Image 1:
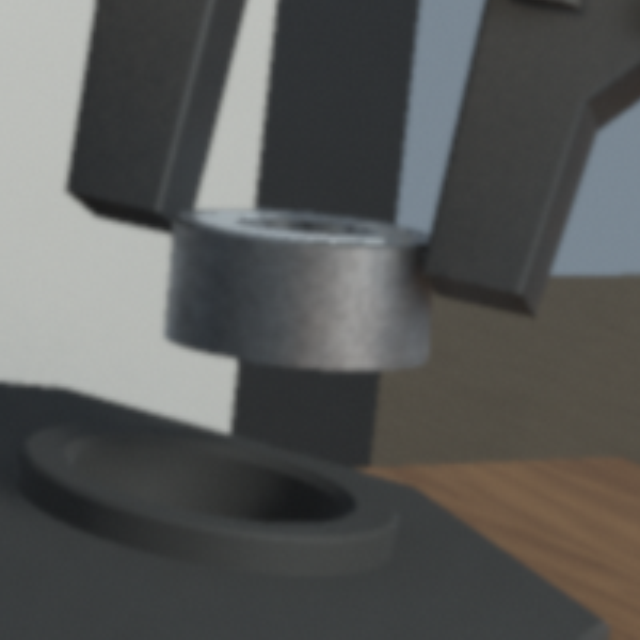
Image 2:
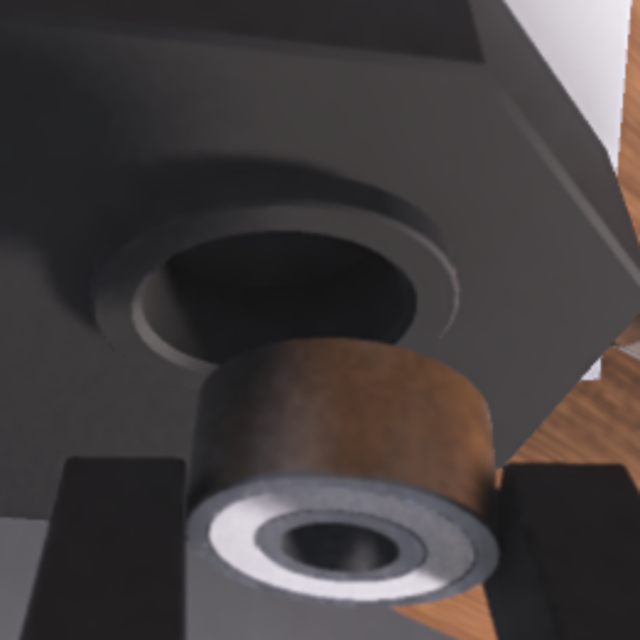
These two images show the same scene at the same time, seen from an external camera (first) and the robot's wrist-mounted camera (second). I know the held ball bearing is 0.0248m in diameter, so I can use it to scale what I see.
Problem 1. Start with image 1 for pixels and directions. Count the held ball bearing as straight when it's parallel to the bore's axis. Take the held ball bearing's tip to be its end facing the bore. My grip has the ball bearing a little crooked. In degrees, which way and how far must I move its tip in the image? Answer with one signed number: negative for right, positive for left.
6°

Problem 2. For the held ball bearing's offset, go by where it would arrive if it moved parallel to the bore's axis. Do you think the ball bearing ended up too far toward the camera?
No

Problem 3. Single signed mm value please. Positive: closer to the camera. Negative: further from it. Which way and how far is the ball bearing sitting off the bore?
-3.1

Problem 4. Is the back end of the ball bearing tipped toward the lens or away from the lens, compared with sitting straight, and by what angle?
Away from the lens, 3°

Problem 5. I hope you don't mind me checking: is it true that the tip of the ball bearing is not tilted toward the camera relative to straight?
No

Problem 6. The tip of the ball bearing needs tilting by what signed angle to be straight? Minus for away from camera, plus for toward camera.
-3°

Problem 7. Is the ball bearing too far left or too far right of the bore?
right

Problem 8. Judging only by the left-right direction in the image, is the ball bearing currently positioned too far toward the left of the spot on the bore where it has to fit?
No
